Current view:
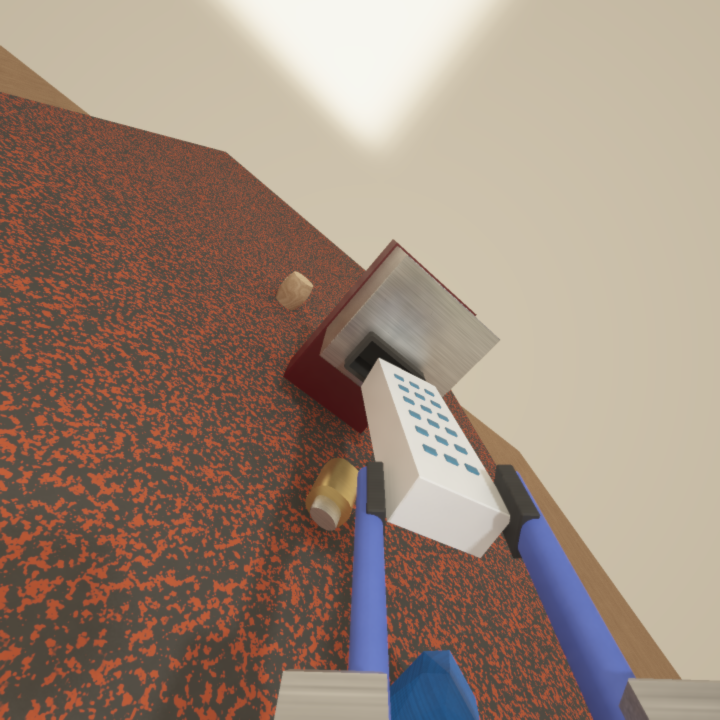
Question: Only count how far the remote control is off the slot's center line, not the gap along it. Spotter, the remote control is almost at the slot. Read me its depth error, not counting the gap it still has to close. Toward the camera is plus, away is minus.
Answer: -4 mm
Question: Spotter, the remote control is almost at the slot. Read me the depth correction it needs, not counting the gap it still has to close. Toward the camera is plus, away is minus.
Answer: +4 mm
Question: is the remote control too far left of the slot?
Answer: no
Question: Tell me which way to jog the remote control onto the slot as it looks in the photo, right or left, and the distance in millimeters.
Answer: Left, 6 millimeters
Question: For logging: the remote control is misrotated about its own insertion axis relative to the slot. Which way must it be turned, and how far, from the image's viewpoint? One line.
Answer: clockwise 11 degrees
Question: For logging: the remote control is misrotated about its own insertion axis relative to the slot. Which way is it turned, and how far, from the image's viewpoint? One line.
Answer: counterclockwise 11 degrees
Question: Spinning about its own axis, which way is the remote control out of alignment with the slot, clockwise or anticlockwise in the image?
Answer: It's out anticlockwise.
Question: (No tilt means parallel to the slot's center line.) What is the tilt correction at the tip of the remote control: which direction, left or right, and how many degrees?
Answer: Right, 4°
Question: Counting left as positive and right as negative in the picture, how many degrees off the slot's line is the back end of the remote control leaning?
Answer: -4°
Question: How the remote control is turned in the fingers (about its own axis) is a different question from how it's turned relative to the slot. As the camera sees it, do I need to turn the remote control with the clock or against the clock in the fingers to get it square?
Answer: against
